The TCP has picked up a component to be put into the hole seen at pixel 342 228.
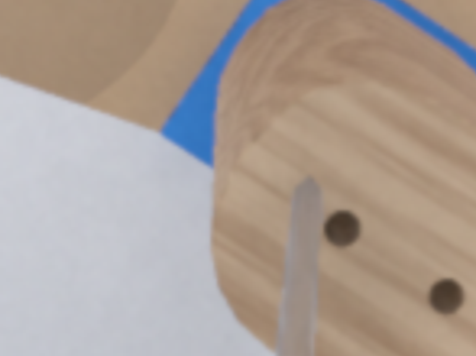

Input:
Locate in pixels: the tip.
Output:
x=309, y=177
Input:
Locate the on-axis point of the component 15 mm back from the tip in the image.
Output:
x=303, y=250
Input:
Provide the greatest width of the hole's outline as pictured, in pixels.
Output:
38
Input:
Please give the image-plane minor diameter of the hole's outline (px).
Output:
36
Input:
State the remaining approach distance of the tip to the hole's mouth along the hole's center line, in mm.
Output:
1.1 mm
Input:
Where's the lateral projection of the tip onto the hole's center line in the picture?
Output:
x=343, y=232
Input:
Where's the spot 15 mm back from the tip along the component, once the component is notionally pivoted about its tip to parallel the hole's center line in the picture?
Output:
x=318, y=232
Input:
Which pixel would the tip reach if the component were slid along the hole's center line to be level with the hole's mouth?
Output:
x=308, y=173
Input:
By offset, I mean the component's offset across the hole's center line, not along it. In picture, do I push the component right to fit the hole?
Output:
Yes
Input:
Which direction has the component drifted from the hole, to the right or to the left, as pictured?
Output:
It has drifted to the left.
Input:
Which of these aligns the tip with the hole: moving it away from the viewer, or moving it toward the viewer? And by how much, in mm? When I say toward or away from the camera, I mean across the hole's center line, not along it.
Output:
5.7 mm away
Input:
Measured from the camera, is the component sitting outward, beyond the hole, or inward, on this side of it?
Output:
Inward
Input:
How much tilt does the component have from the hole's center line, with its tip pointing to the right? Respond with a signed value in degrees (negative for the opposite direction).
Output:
+6
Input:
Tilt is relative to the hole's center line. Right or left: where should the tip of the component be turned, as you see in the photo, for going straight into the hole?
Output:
left
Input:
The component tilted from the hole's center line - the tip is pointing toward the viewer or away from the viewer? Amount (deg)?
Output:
5 degrees toward
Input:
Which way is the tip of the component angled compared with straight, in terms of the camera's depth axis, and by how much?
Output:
Toward the camera, 5°
